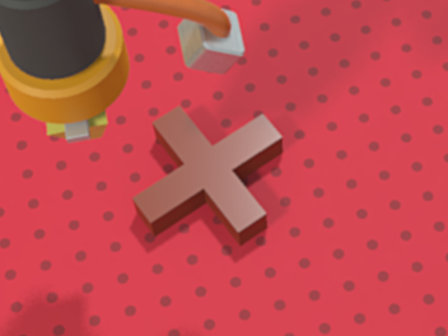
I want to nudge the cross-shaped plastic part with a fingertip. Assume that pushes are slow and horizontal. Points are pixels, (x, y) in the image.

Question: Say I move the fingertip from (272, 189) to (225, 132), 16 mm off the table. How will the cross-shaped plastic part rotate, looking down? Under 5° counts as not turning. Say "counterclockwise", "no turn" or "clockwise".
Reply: counterclockwise
